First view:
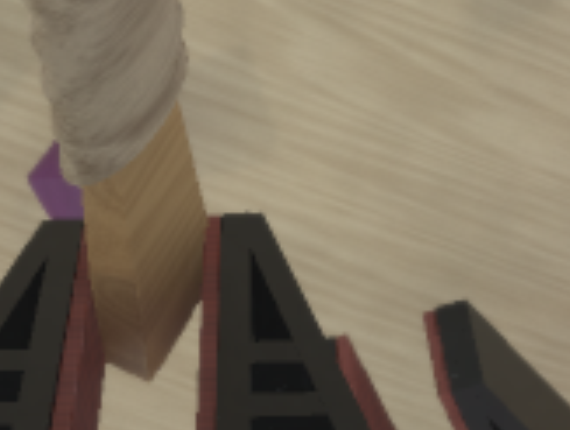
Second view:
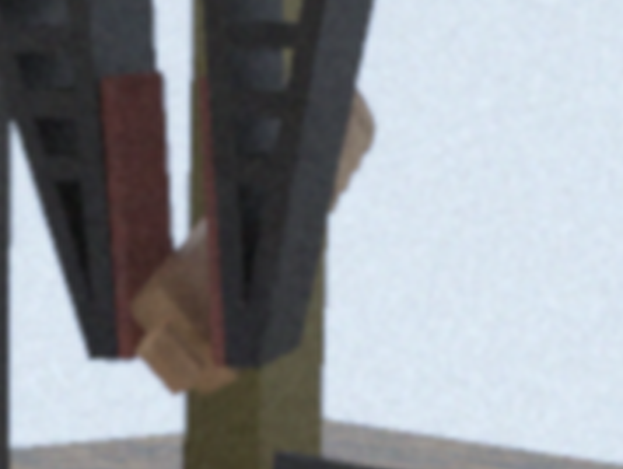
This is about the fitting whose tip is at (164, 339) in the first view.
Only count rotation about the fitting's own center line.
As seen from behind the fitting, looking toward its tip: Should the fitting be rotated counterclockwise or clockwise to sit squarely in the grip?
Counterclockwise
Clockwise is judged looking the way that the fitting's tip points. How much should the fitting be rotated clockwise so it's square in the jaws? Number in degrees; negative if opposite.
-29
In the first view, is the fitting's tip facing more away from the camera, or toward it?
Away
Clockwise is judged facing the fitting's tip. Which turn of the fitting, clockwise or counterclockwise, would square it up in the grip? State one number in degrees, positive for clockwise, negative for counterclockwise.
29
